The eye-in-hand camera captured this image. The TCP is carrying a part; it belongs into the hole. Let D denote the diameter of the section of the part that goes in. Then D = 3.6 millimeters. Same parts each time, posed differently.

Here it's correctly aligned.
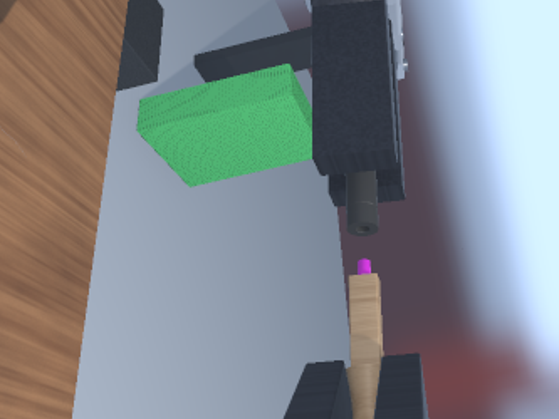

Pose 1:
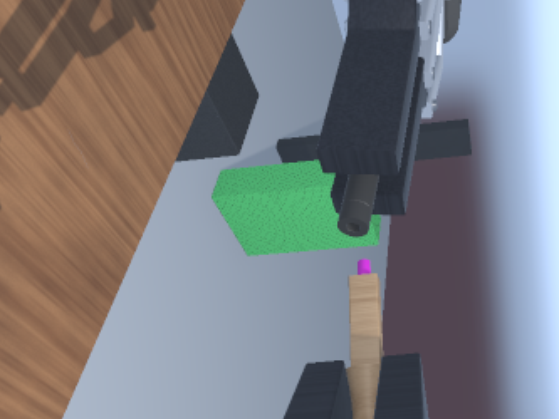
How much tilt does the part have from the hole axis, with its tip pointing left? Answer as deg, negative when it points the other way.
+12

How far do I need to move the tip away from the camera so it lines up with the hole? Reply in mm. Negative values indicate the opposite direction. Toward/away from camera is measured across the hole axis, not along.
-1.3
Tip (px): (363, 261)

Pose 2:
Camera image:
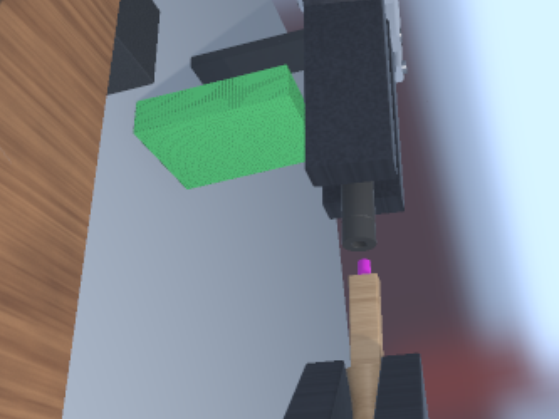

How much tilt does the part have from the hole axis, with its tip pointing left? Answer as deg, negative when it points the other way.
0

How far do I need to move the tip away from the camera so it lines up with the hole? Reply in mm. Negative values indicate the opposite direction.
-8.4
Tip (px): (363, 261)

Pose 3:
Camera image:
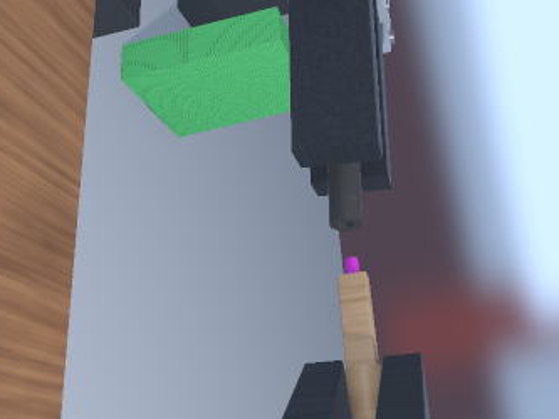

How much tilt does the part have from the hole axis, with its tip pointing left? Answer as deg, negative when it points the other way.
+4

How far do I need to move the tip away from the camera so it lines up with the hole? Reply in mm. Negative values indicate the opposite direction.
-2.5
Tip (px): (351, 259)

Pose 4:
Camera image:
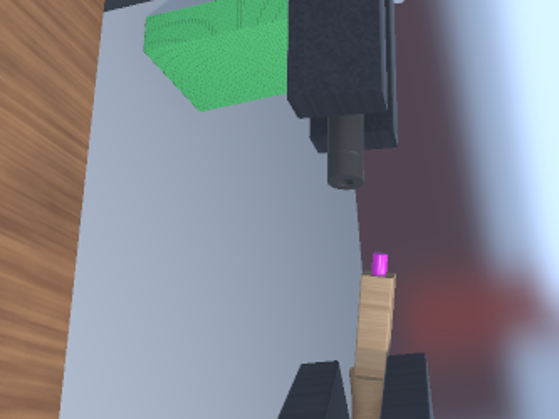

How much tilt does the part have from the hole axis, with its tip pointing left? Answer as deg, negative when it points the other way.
-5

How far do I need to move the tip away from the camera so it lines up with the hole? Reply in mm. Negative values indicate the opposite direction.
+1.1
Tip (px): (380, 253)

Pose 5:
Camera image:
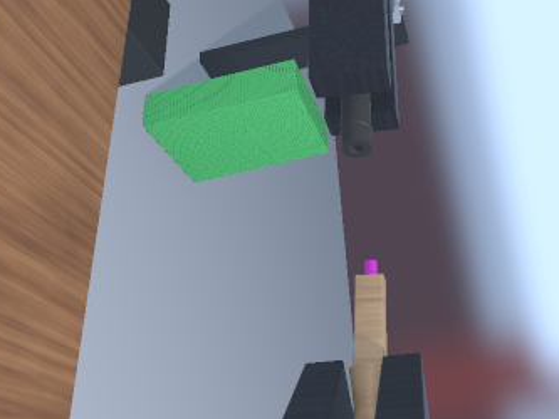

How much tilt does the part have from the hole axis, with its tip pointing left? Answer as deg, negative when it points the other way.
-2

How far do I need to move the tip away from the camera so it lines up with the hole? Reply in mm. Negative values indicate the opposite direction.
-4.2
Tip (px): (370, 262)

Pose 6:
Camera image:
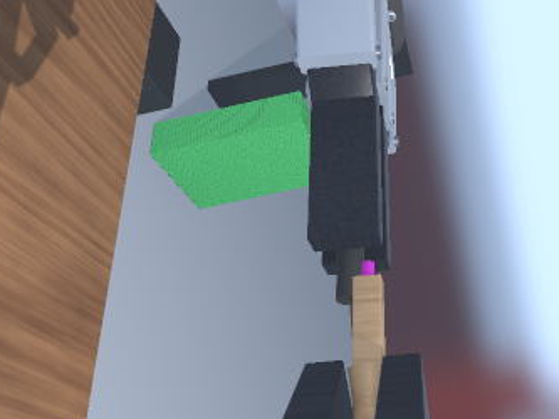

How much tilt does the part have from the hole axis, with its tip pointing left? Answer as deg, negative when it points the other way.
0

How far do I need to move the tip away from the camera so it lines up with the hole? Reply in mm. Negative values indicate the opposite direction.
+27.7
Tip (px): (368, 263)

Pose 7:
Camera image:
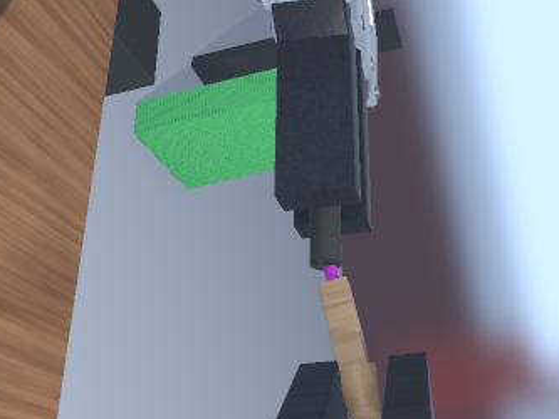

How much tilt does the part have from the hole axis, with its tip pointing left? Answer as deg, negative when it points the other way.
+12

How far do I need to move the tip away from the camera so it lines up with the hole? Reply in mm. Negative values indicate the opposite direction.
+4.5
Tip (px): (329, 267)
